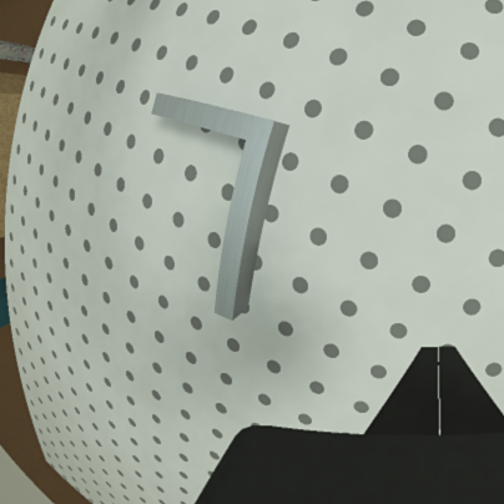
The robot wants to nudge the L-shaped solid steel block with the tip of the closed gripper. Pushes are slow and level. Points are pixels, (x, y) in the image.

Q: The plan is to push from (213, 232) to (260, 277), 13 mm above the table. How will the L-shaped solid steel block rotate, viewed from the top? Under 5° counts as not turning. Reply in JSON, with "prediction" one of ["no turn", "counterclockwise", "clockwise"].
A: {"prediction": "counterclockwise"}
